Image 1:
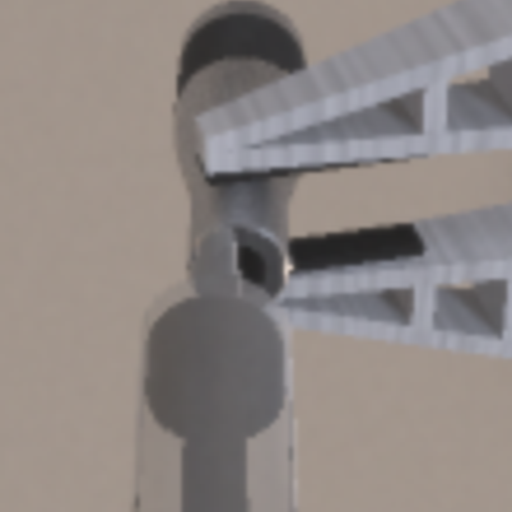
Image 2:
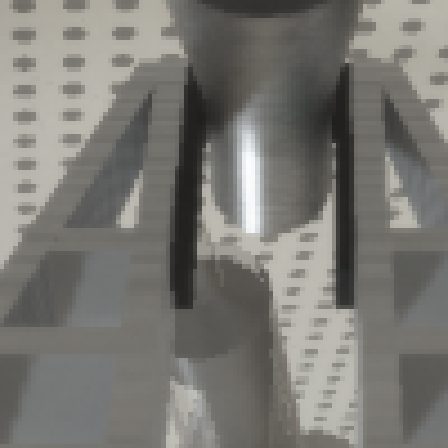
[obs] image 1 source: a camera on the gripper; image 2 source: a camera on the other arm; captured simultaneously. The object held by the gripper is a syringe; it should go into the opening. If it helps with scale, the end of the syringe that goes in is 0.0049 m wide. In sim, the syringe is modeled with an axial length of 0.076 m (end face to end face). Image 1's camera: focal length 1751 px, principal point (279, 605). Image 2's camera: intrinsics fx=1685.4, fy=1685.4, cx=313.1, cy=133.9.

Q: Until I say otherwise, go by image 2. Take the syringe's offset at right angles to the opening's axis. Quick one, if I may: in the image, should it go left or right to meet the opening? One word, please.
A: right
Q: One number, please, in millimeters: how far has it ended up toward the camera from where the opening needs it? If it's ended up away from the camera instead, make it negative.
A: -2.6 mm
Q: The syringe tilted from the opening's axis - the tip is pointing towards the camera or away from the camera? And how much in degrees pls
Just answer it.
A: 1 deg away
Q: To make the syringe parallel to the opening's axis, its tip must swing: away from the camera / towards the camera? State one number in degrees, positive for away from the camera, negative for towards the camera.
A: -1
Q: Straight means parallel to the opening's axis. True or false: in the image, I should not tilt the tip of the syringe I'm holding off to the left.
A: True
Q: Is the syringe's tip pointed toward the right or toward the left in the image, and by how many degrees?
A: Toward the left, 6°
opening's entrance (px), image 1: (238, 270)
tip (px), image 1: (216, 241)
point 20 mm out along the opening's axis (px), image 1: (235, 382)
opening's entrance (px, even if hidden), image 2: (270, 186)
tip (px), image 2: (181, 220)
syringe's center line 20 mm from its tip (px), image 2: (211, 327)
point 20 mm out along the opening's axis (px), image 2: (273, 300)
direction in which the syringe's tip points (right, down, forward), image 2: [-0.09, -0.60, -0.80]
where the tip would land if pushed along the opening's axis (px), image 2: (176, 169)
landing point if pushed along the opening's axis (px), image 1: (217, 197)
